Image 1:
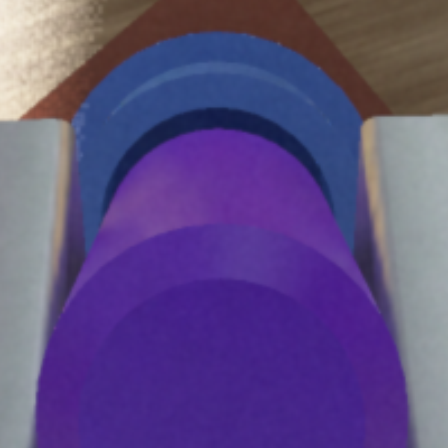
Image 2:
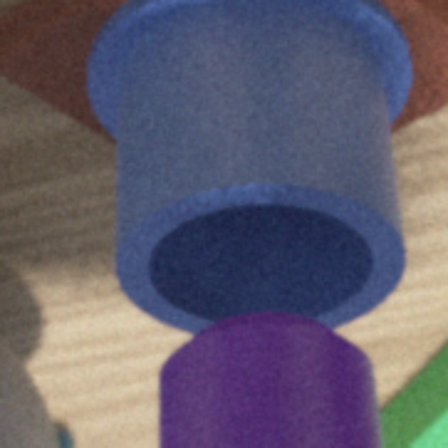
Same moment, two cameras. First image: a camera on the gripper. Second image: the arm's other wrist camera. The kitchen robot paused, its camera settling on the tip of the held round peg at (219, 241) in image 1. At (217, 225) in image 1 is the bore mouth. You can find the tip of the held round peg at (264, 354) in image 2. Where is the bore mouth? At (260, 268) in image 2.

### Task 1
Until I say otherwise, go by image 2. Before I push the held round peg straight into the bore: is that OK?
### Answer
Yes. It's lined up and straight, so push it straight in.
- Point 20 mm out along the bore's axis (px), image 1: (218, 280)
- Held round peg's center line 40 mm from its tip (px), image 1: (221, 409)
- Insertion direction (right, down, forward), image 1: [0.03, 0.07, 1.00]
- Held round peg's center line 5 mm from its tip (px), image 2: (269, 432)
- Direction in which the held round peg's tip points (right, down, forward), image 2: [0.01, -0.70, 0.72]
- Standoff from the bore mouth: 0.006 m
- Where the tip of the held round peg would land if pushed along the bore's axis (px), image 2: (259, 267)
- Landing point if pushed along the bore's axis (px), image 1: (218, 227)
